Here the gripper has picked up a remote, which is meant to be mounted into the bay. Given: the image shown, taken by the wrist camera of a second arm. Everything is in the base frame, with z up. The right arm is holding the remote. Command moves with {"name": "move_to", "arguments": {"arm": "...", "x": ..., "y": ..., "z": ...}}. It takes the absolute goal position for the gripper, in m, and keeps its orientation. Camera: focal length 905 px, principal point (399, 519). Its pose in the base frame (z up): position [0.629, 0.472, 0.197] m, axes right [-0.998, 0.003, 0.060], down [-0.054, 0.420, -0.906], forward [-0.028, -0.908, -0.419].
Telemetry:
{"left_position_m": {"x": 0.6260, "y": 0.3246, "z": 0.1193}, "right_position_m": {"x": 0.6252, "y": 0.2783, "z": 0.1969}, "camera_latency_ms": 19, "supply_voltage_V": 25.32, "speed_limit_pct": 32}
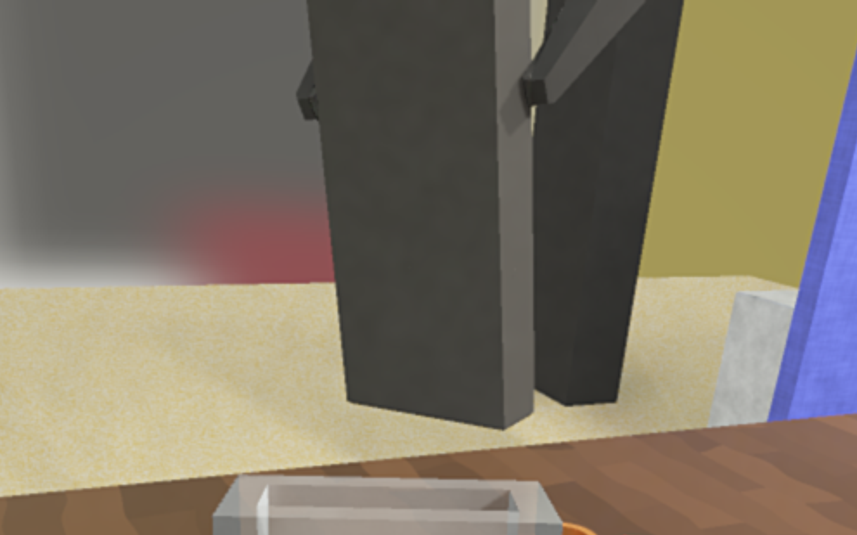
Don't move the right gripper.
{"name": "move_to", "arguments": {"arm": "right", "x": 0.6252, "y": 0.2783, "z": 0.1969}}
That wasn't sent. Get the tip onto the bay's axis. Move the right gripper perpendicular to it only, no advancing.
{"name": "move_to", "arguments": {"arm": "right", "x": 0.6359, "y": 0.3247, "z": 0.2024}}
